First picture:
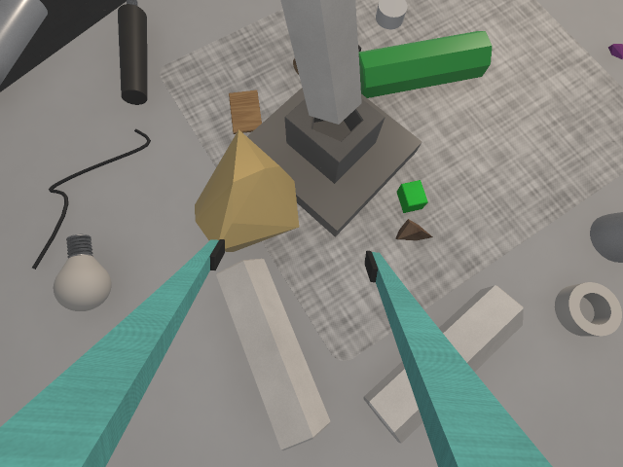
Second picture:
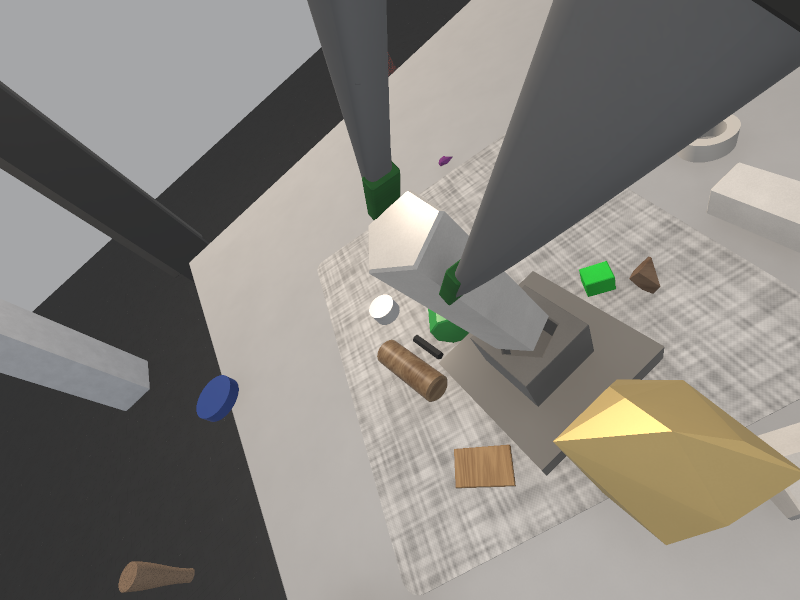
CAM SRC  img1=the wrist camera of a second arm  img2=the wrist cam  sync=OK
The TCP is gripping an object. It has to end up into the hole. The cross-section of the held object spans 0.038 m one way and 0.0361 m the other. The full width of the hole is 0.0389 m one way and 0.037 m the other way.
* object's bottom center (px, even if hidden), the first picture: [333, 104]
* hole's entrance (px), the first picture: [335, 116]
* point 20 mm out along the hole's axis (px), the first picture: [337, 100]
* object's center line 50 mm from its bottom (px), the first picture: [324, 45]
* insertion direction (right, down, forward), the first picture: [-0.03, 0.28, 0.96]
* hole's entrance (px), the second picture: [525, 331]
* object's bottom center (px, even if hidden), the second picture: [517, 325]
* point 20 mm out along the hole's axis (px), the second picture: [518, 317]
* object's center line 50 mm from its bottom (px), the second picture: [483, 298]
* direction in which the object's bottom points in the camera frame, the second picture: [0.60, 0.34, 0.73]
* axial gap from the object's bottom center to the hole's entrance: 12.8 mm
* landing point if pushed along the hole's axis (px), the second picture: [522, 334]
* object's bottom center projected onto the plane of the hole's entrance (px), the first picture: [332, 114]
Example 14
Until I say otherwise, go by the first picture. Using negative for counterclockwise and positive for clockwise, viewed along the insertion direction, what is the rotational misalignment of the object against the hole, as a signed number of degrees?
+2°
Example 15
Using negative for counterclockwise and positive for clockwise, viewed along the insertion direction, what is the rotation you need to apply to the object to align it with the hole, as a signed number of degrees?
-2°
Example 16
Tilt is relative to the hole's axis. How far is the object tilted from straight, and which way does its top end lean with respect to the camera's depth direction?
6 degrees, top end away from the camera
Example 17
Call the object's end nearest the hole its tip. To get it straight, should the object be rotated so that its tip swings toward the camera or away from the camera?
Away from the camera
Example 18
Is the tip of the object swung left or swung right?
It's swung right.
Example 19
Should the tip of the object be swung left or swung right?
It should be swung left.
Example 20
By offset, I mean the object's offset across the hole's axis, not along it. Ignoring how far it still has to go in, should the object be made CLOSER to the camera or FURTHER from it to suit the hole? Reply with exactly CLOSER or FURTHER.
CLOSER
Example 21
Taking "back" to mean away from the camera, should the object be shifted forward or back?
forward
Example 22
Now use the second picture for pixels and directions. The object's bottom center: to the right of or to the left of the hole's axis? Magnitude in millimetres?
left, 2.5 mm
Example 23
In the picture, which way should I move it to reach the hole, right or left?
right
